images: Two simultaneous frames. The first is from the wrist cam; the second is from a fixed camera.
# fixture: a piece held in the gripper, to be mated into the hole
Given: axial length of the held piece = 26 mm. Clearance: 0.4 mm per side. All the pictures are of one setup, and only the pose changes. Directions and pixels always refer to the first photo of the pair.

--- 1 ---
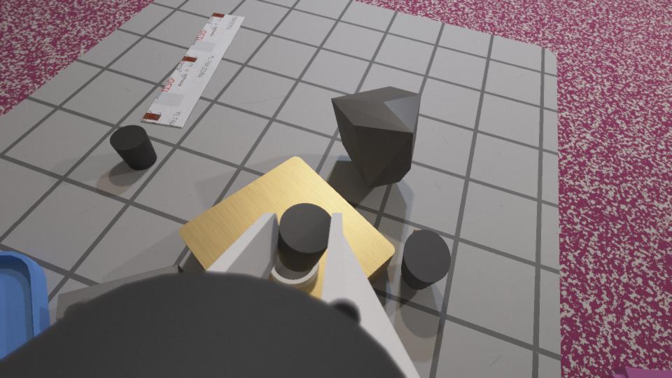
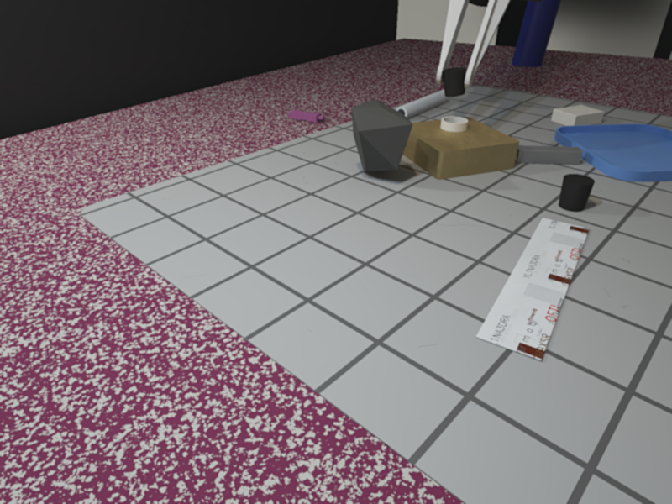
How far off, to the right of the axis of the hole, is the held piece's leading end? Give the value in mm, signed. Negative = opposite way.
3.1
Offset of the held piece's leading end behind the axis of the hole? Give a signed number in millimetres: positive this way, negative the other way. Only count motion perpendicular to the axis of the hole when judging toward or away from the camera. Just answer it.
-7.1
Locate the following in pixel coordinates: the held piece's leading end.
[299, 251]
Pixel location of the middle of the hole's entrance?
[294, 259]
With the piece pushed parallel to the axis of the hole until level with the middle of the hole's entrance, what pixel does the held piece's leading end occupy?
[300, 270]

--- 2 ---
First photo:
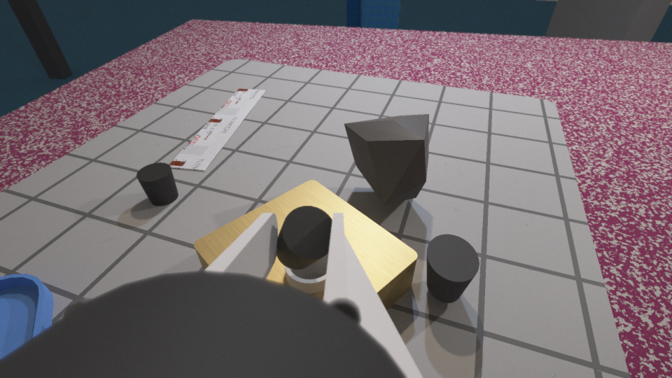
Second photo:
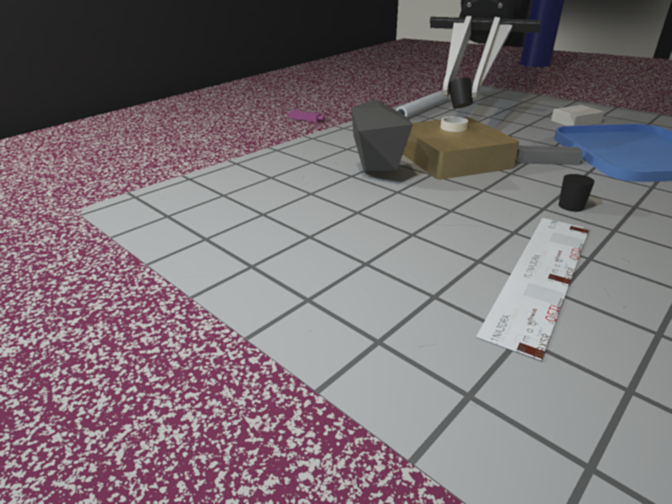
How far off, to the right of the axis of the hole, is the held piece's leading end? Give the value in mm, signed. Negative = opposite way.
-6.6
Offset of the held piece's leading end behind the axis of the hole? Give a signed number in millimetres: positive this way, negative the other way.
-3.4
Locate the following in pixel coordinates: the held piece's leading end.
[296, 248]
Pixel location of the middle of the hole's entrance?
[310, 260]
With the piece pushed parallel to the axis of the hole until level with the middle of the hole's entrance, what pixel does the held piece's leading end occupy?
[298, 267]

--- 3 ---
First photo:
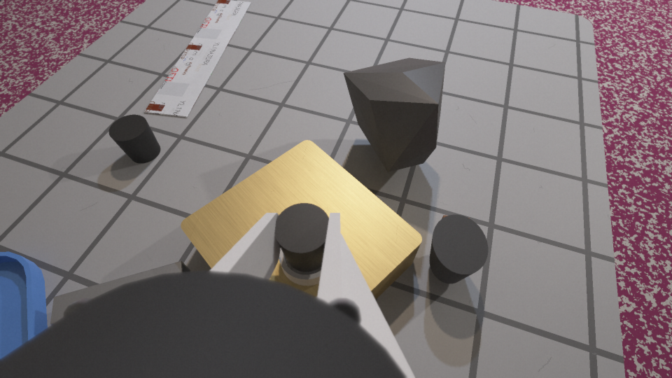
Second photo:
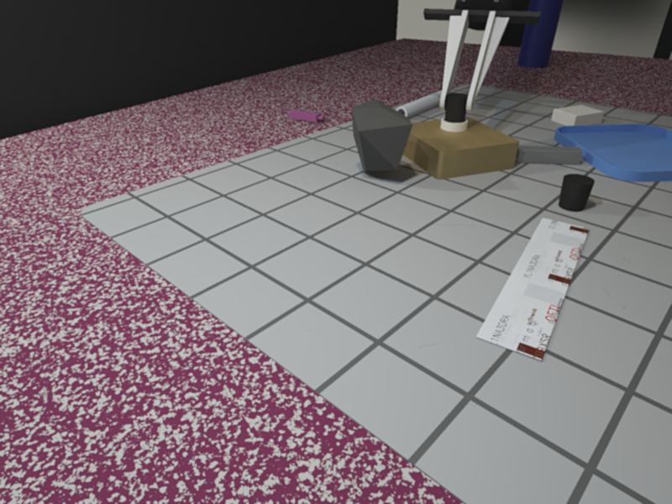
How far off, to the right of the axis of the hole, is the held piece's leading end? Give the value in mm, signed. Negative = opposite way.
0.0
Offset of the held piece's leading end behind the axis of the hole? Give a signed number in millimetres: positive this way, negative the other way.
0.0
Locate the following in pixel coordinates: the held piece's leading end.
[307, 251]
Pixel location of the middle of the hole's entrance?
[307, 251]
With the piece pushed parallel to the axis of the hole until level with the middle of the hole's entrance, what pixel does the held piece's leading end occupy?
[307, 251]
